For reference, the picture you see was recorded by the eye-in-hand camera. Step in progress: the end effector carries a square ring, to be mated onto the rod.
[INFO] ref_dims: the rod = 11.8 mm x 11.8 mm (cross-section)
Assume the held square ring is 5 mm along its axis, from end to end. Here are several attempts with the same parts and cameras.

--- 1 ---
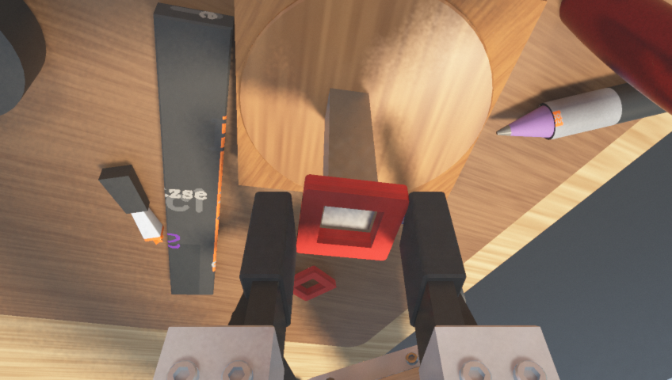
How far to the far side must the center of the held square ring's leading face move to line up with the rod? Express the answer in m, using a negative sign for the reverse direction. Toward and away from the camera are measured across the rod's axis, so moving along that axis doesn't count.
0.0000

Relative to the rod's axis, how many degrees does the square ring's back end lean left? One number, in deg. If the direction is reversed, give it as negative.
0

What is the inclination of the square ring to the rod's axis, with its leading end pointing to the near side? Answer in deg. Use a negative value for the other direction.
0

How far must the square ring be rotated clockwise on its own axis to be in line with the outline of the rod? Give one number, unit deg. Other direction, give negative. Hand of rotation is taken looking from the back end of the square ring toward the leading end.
0
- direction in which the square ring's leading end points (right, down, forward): [0.00, -0.72, 0.70]
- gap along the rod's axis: 0.0002 m

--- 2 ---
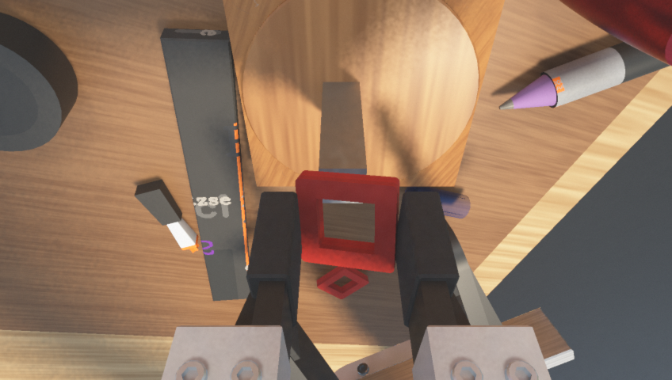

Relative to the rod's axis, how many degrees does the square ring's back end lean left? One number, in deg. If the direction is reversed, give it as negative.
14

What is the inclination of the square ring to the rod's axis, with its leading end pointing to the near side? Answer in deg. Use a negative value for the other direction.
-17

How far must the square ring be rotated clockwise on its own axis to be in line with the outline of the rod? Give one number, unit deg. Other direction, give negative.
4
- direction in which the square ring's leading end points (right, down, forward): [0.25, -0.44, 0.86]
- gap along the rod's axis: 0.0105 m
